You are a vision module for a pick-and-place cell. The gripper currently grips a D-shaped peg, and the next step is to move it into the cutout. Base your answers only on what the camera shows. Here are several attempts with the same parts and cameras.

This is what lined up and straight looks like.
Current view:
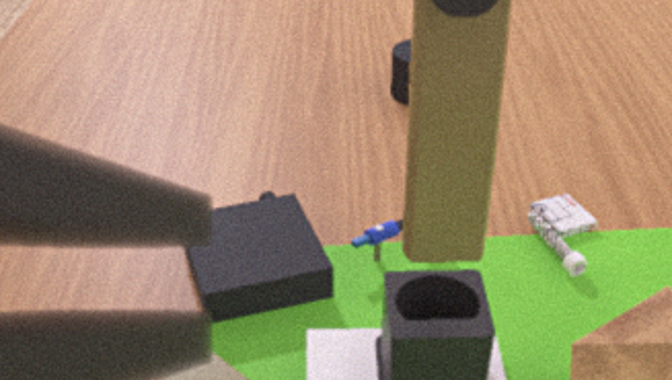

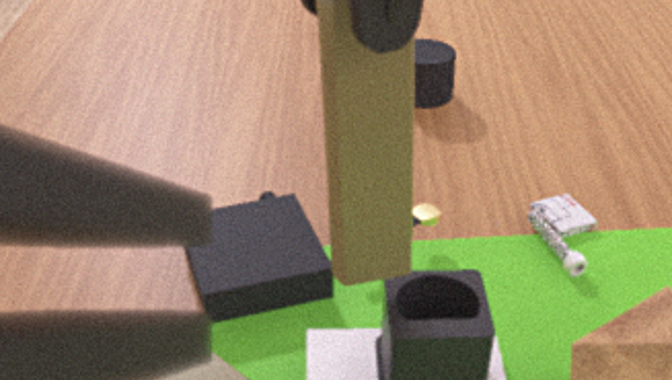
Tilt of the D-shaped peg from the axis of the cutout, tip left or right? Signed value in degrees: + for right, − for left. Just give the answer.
2.2
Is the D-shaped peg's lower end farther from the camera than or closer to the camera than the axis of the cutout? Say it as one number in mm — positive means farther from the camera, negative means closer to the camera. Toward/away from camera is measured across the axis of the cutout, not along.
2.8
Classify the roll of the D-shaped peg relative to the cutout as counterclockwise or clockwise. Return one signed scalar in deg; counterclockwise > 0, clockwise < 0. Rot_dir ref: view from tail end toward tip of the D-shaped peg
12.1
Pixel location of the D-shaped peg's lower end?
[371, 269]
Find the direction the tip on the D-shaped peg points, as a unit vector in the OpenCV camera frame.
[0.04, 0.78, 0.63]

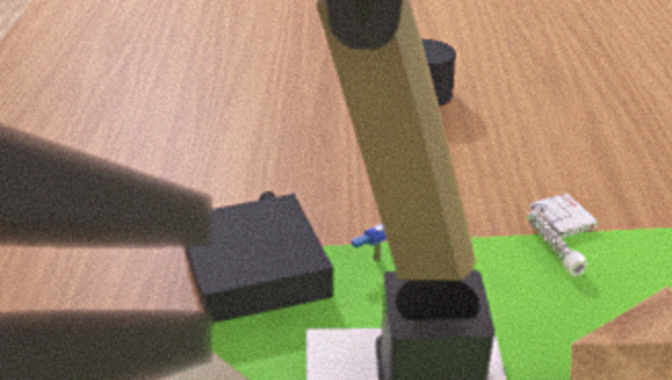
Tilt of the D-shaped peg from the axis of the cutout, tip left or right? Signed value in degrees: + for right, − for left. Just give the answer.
17.1
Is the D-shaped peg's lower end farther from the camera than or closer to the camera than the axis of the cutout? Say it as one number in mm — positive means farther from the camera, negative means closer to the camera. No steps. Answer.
3.2
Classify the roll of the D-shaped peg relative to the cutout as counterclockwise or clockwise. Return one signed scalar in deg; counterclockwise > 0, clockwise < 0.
-25.5
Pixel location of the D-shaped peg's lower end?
[437, 269]
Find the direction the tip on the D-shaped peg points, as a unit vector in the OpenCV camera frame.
[0.28, 0.83, 0.49]
